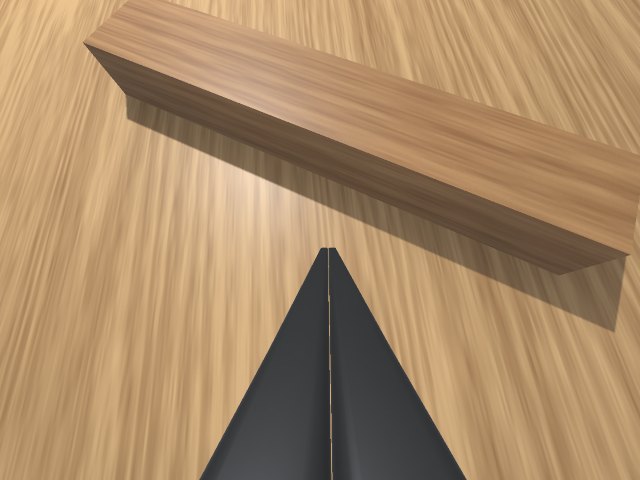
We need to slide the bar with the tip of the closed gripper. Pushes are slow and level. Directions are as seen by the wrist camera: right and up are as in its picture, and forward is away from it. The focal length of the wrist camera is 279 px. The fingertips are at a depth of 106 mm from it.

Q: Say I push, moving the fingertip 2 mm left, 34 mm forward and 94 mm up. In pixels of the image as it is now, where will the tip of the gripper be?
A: (321, 66)

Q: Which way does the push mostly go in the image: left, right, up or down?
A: up

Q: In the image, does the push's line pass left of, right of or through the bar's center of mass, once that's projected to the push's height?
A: Through it

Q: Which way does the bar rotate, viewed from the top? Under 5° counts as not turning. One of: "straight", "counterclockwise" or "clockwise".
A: straight
